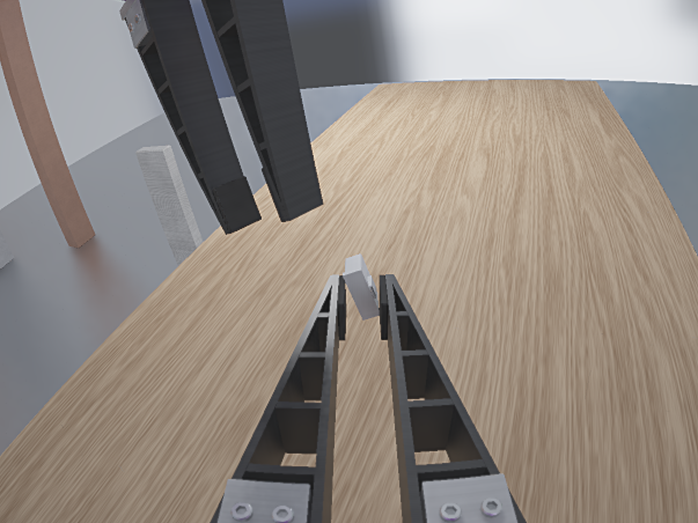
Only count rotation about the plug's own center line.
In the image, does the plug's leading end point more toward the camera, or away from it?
Away
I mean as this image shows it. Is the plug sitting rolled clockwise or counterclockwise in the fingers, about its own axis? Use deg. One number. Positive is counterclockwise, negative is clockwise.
+19
